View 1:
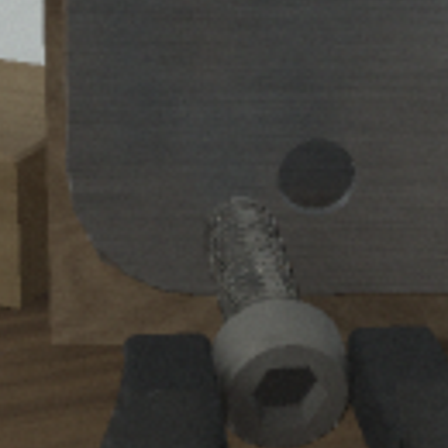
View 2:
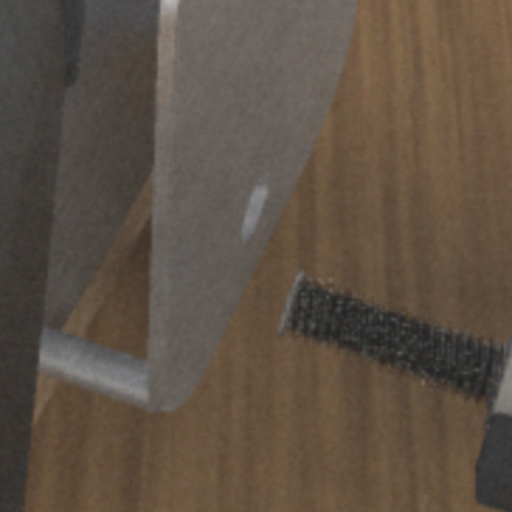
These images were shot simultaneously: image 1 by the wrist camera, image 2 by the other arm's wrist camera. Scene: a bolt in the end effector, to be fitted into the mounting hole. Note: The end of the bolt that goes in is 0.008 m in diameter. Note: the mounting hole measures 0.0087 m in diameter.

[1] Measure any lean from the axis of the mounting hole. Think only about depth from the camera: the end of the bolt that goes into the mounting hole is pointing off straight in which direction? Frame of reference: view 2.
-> Toward the camera

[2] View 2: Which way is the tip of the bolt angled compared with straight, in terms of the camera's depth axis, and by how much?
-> Toward the camera, 7°

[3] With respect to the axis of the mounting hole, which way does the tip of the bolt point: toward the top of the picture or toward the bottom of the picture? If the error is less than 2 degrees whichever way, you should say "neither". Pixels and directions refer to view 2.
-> neither

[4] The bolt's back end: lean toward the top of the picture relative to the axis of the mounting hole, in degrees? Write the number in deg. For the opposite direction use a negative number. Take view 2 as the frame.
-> -1

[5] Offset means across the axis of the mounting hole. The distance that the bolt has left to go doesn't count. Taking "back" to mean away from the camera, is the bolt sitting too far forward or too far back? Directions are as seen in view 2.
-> too far forward

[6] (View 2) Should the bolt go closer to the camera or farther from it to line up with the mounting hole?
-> Farther

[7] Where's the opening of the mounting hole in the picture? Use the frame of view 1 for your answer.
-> [317, 177]

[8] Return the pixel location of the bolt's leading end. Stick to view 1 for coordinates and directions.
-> [239, 230]

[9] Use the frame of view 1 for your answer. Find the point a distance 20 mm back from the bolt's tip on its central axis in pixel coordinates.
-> [267, 327]

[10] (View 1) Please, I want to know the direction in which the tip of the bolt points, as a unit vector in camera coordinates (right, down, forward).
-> [-0.15, -0.49, 0.86]

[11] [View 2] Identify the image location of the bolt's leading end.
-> [287, 302]

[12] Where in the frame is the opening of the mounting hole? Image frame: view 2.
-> [255, 206]

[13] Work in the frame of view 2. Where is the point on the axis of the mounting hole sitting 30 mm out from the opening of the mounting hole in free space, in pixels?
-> [500, 287]

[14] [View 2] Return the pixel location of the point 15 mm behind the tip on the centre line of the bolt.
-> [412, 345]

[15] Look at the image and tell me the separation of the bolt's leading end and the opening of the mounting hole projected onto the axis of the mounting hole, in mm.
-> 7.6

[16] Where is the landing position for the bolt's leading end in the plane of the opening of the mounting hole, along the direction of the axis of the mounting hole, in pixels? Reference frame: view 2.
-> [225, 281]

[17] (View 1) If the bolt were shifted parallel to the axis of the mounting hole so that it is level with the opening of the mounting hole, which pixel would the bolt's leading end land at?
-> [233, 204]
